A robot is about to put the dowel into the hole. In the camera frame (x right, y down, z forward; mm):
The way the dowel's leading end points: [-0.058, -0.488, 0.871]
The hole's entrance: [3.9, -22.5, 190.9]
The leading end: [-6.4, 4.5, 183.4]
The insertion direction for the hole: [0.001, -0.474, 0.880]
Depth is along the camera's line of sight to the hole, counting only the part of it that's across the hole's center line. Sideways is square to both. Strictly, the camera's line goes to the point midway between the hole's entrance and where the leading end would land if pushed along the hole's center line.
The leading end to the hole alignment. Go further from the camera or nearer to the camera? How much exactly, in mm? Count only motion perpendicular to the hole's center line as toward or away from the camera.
20.4 mm nearer
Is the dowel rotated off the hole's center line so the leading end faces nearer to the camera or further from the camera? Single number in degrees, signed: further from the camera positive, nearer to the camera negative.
-0.9
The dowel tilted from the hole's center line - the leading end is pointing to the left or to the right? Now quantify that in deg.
3.4° left
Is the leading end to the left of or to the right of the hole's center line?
Left
